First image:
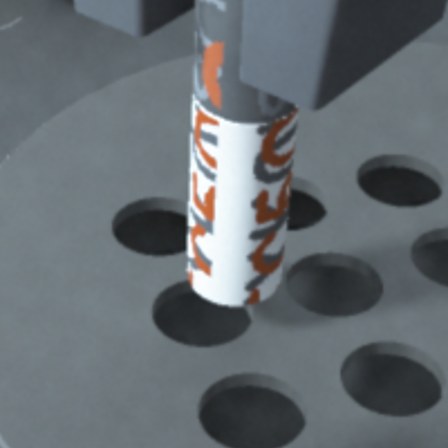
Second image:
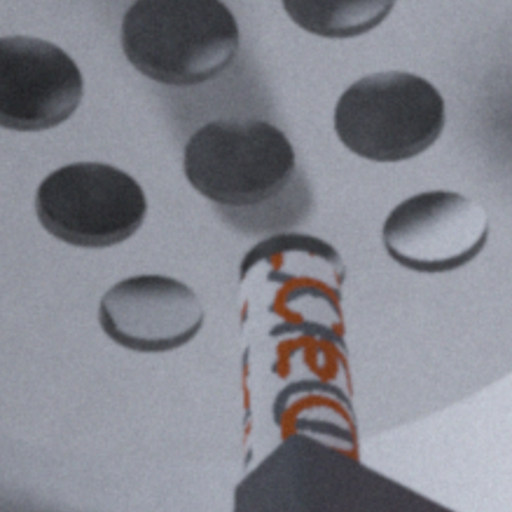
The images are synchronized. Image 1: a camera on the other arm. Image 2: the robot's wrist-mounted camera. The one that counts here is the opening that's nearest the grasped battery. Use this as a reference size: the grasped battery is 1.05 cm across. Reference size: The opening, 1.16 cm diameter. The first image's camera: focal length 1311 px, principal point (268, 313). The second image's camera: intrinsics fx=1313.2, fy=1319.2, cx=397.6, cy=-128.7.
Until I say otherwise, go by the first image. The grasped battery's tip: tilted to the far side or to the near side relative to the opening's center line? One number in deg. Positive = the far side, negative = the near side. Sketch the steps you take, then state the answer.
If it were straight, the grasped battery would be seen about 49° from end-on
It's seen about 46° from end-on
Its rear end leans 49 - 46 = 3° to the near side, so its tip points to the far side
So: 3
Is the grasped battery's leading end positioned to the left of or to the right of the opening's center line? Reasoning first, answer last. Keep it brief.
Tip at (234, 275), opening at (202, 311)
Gap along the axis ≈ 5.6 mm
Pushed straight in, it lands at (232, 311)
Its miss has a component of 30.1 px right
Scale that way ≈ 8.73 px/mm
Offset = 30.1 / 8.73 = 3.4 mm
So: right
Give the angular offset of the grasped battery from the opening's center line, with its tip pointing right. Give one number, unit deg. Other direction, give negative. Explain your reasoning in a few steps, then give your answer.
Tip at (234, 275)
20 mm back along its center line: (244, 132)
If it were straight, that would be at (242, 125)
The difference has a component of 2.3 px right
At about 9.87 px/mm, that's 2.3 / 9.87 = 0.2 mm
Its rear end leans asin(0.2 / 20) = 1° that way, so its tip points left
So: -1
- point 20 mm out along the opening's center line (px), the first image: (206, 170)
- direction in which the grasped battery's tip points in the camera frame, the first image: [-0.07, 0.70, 0.71]
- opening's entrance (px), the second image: (292, 273)
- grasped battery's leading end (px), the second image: (290, 287)
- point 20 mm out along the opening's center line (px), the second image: (291, 425)
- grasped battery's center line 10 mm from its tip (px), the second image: (295, 362)
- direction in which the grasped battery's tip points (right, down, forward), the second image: [-0.12, -0.44, 0.89]
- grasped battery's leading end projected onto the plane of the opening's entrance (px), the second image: (290, 249)
